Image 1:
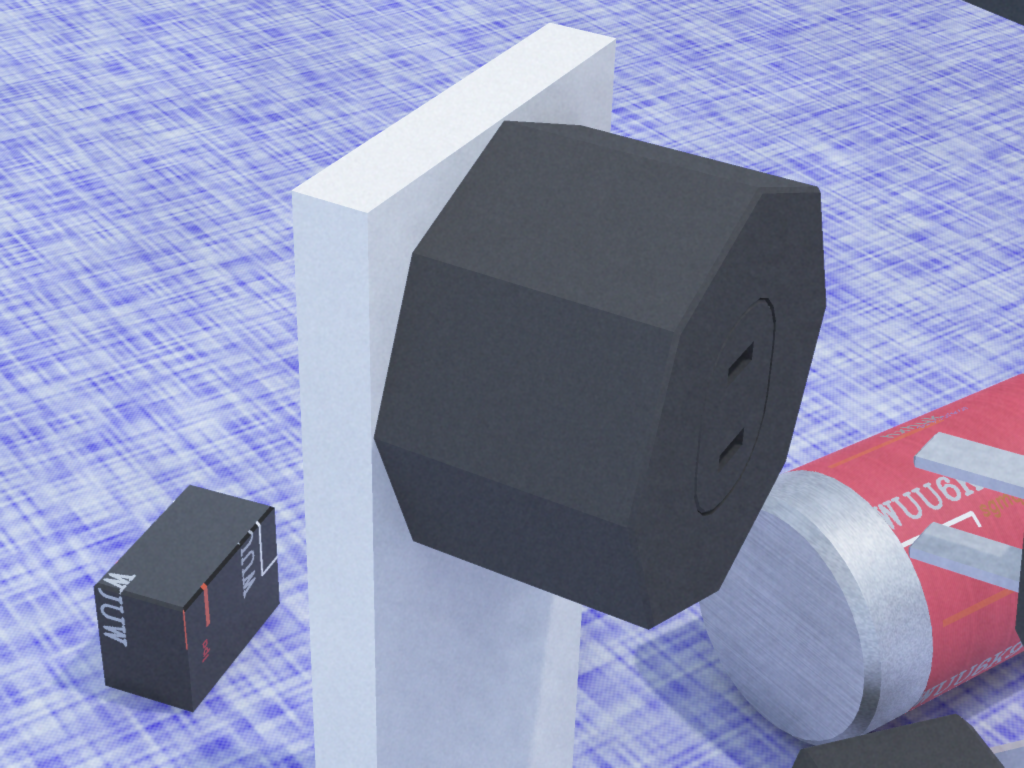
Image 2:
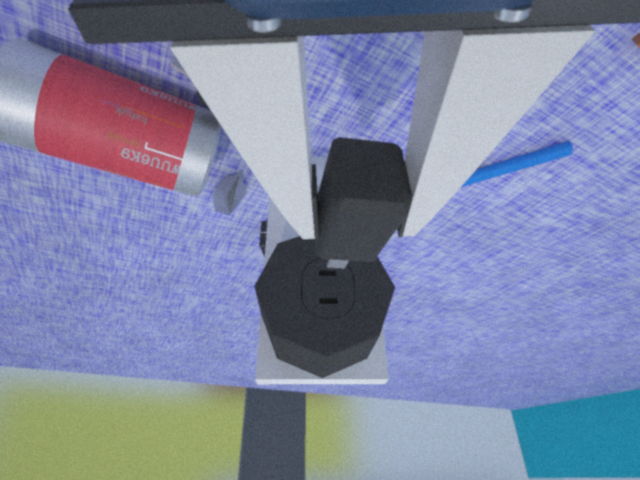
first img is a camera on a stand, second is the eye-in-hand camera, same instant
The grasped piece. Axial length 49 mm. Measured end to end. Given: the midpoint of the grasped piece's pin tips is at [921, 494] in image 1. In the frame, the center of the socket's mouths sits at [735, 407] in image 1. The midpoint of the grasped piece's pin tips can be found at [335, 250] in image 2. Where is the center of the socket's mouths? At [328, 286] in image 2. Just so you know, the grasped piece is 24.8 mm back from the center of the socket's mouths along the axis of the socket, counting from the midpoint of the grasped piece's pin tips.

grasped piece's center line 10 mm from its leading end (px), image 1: [1001, 518]
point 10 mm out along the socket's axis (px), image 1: [811, 431]
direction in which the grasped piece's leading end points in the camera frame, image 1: [-0.81, -0.25, 0.54]
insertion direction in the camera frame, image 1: [-0.87, -0.29, 0.40]
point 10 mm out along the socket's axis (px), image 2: [329, 275]
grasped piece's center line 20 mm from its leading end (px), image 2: [347, 224]
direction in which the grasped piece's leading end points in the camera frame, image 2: [-0.15, 0.44, 0.88]
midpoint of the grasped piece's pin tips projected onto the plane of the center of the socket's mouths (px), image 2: [330, 280]
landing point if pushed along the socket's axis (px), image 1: [729, 432]
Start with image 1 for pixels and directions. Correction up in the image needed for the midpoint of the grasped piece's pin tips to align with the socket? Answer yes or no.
yes
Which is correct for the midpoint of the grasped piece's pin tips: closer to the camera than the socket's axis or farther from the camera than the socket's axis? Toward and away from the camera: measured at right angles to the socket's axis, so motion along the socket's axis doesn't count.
farther
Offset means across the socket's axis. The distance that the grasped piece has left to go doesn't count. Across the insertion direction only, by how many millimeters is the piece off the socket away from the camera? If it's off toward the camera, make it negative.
+0.7 mm
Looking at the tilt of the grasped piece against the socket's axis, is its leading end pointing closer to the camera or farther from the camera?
farther
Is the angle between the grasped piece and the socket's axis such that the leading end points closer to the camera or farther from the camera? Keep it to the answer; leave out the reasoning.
farther
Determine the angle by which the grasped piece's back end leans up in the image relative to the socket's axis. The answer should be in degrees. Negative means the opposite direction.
1.1
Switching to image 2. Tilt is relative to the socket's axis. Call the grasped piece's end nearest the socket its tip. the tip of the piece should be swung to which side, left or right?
right
